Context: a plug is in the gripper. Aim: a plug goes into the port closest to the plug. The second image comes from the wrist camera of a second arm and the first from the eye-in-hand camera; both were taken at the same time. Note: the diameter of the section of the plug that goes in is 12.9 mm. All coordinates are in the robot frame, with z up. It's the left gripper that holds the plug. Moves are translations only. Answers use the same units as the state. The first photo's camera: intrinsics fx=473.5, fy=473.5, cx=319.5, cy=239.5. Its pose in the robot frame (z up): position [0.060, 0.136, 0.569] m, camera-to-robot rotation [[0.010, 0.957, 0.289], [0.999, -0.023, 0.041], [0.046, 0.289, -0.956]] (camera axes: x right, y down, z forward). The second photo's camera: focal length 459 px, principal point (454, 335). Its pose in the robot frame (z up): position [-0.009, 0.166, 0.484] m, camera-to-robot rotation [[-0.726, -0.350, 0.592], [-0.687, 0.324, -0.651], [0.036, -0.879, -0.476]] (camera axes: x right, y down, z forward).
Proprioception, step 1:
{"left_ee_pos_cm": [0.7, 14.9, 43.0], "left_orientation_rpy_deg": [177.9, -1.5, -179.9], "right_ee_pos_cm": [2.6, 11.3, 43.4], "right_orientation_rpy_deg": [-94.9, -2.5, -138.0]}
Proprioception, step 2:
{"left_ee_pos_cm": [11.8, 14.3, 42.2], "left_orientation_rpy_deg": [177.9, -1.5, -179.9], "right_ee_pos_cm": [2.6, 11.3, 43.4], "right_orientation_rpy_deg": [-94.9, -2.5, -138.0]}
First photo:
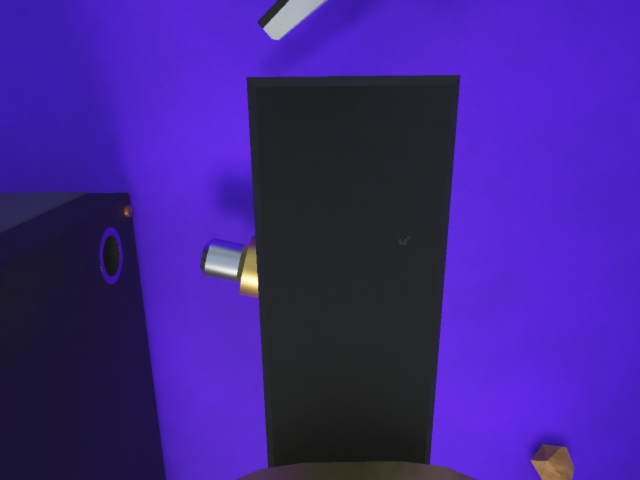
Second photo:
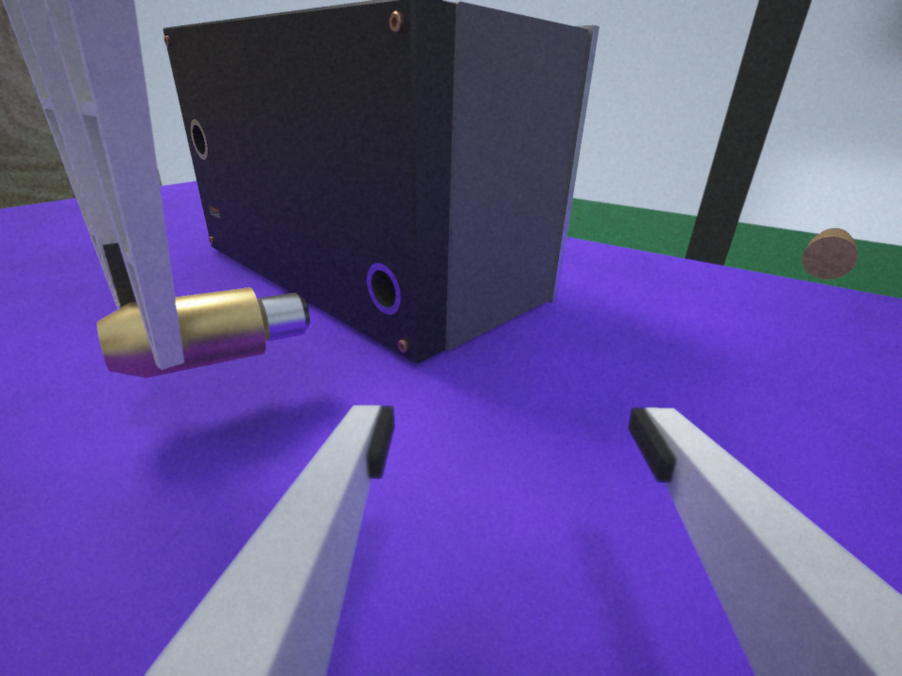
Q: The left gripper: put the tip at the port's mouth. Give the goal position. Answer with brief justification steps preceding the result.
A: Now at [11.8, 14.3, 42.2]
Move by [-0.1, -2.9, 0.0]
x: 11.8 - 0.1 = 11.7
y: 14.3 - 2.9 = 11.4
z: 42.2 + 0.0 = 42.2
Final answer: [11.7, 11.4, 42.2]
